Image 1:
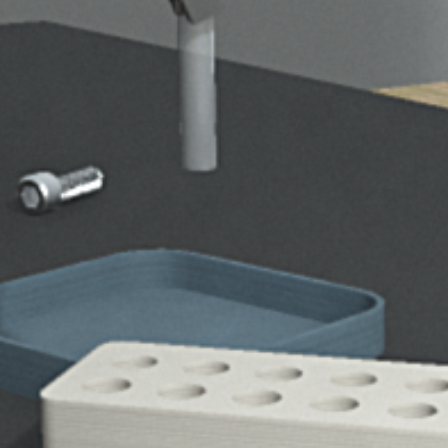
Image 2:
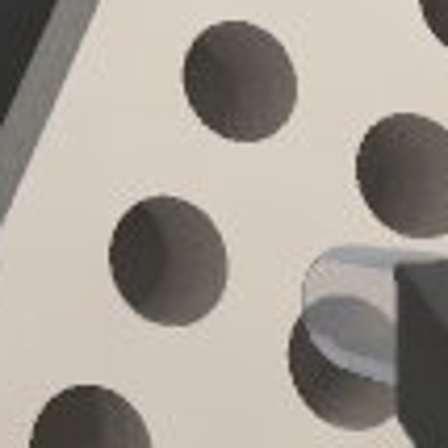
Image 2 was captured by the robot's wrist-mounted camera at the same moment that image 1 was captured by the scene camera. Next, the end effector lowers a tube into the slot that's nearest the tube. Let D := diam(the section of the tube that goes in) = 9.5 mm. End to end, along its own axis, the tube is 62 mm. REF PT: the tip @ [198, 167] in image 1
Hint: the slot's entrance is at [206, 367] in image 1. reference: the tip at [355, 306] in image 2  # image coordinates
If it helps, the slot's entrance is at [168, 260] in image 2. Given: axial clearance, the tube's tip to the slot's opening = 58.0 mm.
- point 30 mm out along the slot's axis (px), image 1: [203, 265]
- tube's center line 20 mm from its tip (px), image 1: [196, 95]
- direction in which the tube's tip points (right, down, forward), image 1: [-0.02, 0.95, 0.30]
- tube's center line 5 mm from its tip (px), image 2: [378, 311]
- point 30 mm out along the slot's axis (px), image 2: [247, 275]
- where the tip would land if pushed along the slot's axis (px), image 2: [173, 269]
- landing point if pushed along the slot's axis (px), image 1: [203, 368]

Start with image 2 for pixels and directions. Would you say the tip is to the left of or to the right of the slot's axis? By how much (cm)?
0.04 cm right
